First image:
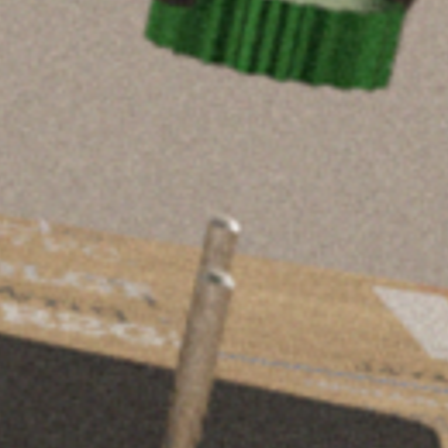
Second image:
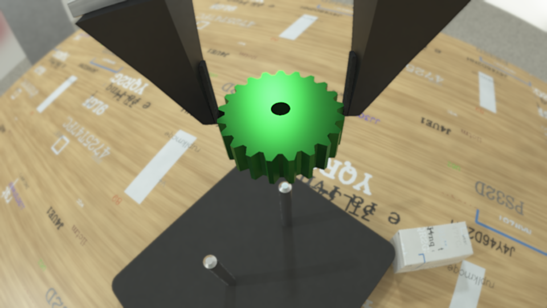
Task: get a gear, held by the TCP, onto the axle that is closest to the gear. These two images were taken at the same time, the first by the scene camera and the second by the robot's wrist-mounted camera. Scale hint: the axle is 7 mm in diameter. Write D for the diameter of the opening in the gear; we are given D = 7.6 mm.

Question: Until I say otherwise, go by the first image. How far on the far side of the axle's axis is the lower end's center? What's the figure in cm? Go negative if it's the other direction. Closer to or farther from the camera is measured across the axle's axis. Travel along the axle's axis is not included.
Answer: 0.0
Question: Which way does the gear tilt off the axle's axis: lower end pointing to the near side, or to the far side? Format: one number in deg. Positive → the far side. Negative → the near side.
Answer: 0
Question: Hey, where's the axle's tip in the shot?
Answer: (218, 272)
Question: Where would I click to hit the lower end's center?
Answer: (265, 60)
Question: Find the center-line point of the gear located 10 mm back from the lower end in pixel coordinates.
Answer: (277, 8)
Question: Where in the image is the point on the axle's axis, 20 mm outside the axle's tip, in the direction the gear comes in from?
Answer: (240, 173)
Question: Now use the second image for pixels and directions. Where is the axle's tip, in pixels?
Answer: (284, 185)
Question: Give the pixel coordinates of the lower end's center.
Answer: (282, 133)
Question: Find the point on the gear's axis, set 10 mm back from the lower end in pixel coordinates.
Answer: (281, 117)
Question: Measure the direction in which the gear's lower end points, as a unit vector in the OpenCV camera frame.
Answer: [0.06, 0.60, 0.80]
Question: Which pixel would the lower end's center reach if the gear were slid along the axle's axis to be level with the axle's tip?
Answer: (285, 185)
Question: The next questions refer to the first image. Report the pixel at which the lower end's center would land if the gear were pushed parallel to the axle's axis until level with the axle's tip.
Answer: (218, 272)
